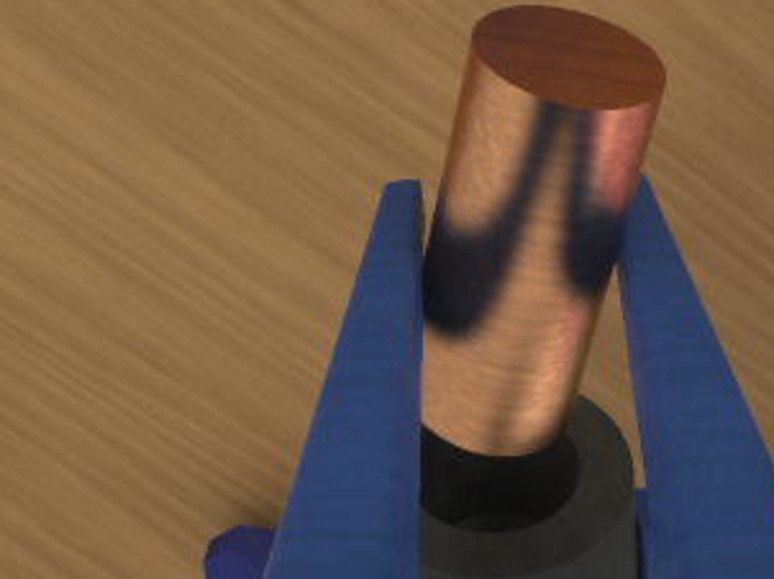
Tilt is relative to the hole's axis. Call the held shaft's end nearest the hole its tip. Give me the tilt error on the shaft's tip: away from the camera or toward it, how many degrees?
Away from the camera, 6°
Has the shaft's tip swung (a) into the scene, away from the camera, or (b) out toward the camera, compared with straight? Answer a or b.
a
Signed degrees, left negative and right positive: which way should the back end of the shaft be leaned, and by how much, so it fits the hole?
-14°
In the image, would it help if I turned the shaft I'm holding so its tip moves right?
Yes
